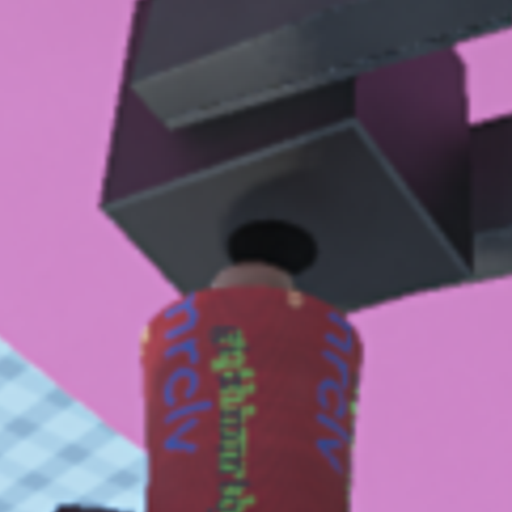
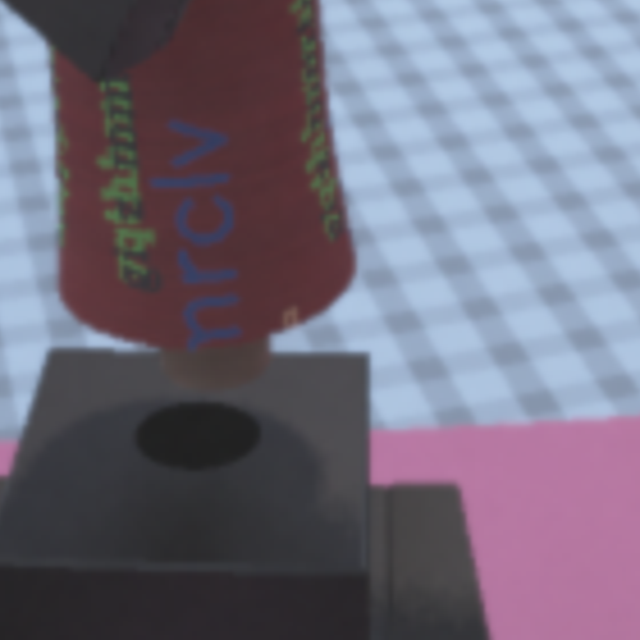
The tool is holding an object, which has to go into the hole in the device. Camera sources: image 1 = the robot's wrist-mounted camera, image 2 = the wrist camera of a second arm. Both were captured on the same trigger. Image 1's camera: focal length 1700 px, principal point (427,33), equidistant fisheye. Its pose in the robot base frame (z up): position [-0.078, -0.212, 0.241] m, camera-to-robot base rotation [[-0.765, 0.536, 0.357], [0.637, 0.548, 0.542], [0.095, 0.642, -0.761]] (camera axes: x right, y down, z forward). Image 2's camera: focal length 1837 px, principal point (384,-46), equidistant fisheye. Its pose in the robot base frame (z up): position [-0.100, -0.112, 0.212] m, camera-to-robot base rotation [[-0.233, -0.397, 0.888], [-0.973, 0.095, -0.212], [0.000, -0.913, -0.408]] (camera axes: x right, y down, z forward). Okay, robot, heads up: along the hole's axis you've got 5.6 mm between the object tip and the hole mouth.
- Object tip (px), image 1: (253,288)
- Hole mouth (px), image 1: (272,249)
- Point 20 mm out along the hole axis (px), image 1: (259,421)
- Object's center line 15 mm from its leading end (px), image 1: (249,423)
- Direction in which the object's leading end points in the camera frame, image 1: [-0.04, -0.70, 0.71]
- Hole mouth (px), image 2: (197,434)
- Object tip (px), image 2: (216,361)
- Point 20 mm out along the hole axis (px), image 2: (184,180)
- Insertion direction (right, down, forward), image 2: [0.00, 0.95, 0.31]
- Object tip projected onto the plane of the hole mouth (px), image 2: (219,429)
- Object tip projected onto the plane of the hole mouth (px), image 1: (257,242)
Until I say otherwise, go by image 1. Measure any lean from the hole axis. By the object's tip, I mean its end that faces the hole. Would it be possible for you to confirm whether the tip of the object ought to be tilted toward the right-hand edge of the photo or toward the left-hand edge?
It ought to be tilted toward the right-hand edge.
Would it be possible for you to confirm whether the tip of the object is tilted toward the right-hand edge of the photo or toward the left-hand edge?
It is tilted toward the left-hand edge.
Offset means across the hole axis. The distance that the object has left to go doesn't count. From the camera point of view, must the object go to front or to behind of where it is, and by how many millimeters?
To behind, 0.8 mm
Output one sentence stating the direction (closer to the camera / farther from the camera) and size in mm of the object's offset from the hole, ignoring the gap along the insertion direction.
The object is 0.8 mm closer to the camera.
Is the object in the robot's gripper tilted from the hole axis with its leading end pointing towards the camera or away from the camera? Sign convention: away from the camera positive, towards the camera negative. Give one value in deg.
-1.6
